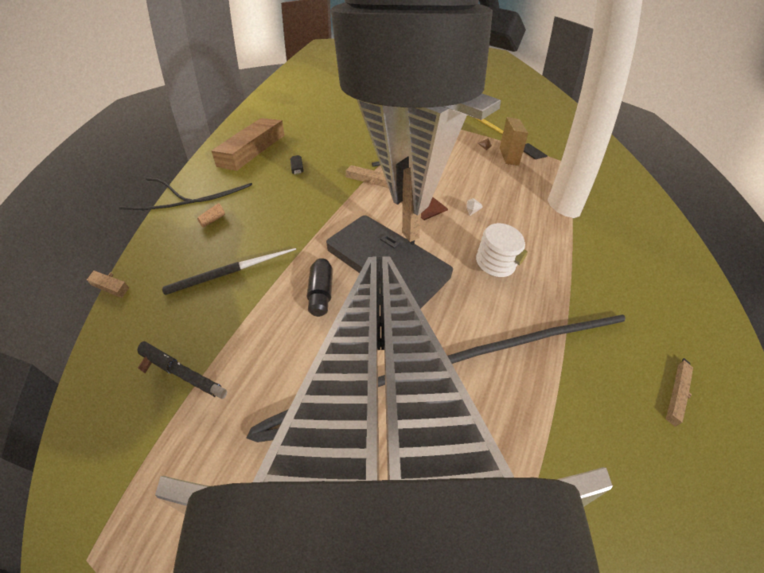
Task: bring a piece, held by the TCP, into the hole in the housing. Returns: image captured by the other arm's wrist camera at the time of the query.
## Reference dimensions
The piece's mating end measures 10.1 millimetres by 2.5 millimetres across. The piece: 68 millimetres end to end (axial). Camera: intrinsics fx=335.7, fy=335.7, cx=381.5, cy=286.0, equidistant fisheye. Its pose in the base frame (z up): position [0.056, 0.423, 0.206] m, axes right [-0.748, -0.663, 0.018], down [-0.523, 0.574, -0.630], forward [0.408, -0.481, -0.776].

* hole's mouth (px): [390, 239]
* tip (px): [410, 241]
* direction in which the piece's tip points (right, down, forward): [0.03, 0.63, 0.77]
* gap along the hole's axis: 0.3 mm
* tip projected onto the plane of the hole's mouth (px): [410, 241]
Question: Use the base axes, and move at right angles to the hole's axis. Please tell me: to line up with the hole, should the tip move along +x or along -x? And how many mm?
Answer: +x, 13.6 mm
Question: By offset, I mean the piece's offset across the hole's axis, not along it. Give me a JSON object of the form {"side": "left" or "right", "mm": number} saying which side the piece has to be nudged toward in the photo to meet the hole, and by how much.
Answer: {"side": "left", "mm": 16.8}
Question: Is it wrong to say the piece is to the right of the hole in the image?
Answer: No
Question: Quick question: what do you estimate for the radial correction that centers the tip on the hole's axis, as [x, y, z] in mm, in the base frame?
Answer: [13.6, 9.8, 0.0]
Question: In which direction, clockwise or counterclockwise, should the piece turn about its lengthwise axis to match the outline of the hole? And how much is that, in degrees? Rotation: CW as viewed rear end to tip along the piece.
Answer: Unclear from this view: somewhere between 15° counterclockwise and 44° counterclockwise. I'd look again from closer, or from another side.
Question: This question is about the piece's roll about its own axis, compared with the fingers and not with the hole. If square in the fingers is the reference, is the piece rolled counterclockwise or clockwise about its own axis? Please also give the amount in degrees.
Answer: Can't tell exactly from this view: probably between 41° clockwise and 11° clockwise. I'd look again from closer, or from another side.
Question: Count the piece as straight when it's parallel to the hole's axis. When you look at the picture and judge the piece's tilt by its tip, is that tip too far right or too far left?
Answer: The tip is too far right.
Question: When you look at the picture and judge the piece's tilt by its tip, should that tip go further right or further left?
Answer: The tip should go further left.
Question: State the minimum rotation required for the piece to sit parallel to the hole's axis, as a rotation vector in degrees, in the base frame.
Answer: [2, -2, 0]
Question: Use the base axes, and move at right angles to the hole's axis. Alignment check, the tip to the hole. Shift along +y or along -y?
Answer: +y
